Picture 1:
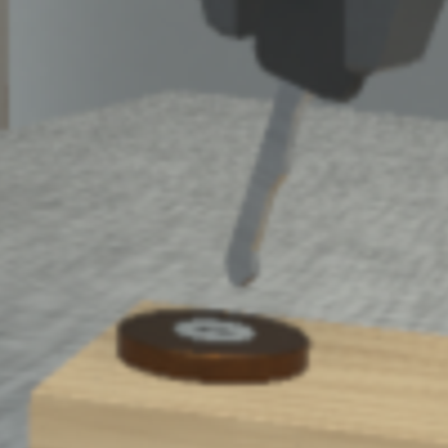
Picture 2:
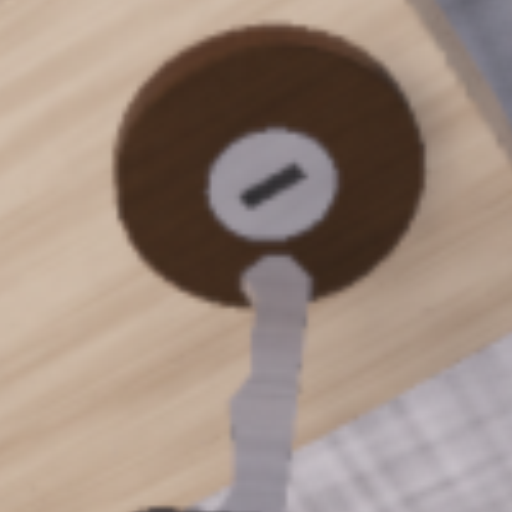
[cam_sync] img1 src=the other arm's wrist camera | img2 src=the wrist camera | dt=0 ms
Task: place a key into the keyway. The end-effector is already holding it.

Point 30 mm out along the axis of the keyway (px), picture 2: [316, 380]
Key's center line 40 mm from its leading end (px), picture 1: [317, 32]
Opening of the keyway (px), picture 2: [272, 186]
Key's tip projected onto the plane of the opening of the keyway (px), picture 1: [234, 327]
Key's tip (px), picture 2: [278, 262]
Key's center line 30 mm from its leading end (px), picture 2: [244, 508]
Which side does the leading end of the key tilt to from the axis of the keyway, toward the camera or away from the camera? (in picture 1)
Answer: Away
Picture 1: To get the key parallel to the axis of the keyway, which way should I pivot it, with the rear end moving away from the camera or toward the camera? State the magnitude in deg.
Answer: Away, 3°
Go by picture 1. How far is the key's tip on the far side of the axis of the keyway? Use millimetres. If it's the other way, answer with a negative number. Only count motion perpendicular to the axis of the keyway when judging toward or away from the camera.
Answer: 3
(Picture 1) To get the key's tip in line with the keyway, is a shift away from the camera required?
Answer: No
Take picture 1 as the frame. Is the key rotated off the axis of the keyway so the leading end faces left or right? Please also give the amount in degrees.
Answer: Left, 14°
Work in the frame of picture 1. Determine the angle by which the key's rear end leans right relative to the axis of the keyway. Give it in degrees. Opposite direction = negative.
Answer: 14
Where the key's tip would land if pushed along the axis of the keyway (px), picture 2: [270, 223]
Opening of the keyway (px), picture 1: [214, 330]
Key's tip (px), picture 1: [236, 285]
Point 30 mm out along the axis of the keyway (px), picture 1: [226, 134]
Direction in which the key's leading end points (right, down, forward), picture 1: [-0.32, 0.87, 0.38]
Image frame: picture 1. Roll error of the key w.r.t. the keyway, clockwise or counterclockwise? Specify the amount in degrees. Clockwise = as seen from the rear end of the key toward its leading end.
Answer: Clockwise, 32°
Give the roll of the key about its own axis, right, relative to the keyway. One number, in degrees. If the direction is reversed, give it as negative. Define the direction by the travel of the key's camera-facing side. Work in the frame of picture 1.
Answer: -32
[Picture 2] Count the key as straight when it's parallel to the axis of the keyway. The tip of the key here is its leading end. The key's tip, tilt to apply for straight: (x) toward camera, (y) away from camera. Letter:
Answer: y
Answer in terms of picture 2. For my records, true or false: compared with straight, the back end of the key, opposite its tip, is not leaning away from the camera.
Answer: False
